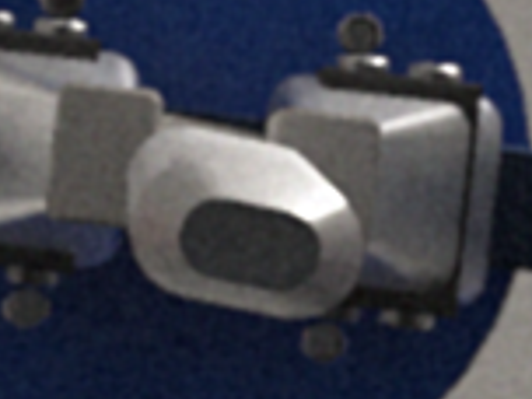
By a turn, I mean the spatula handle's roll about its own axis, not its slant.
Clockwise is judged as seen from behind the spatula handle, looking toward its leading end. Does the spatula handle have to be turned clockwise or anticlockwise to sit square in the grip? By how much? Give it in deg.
clockwise, 5°

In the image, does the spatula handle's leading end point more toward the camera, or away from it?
toward

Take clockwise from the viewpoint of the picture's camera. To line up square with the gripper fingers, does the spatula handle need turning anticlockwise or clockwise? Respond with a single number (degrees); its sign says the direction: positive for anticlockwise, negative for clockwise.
5

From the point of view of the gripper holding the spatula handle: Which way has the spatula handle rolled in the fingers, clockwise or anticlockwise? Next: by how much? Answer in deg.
anticlockwise, 5°

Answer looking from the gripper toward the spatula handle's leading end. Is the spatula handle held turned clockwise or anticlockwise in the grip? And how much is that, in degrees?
anticlockwise, 5°
